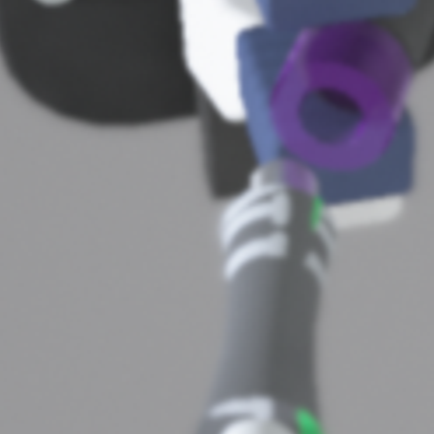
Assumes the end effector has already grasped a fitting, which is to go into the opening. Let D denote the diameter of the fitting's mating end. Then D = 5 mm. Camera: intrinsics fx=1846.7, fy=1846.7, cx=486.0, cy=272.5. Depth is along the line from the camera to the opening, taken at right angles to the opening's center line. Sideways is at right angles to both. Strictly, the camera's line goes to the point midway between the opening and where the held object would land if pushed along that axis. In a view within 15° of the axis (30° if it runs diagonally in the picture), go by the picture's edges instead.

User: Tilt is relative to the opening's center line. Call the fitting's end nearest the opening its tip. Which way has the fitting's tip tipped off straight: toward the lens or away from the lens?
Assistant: Away from the lens, by 5°.
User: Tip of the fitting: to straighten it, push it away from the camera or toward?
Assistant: Toward
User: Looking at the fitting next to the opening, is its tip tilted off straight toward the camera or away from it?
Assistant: Its tip is tilted off away from the camera.
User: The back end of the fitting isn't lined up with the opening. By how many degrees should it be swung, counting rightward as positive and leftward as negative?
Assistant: -10°
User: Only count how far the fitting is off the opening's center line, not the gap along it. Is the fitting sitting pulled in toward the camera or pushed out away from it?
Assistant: Pushed out away from the camera, 1 mm.
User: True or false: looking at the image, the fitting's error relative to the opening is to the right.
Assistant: False
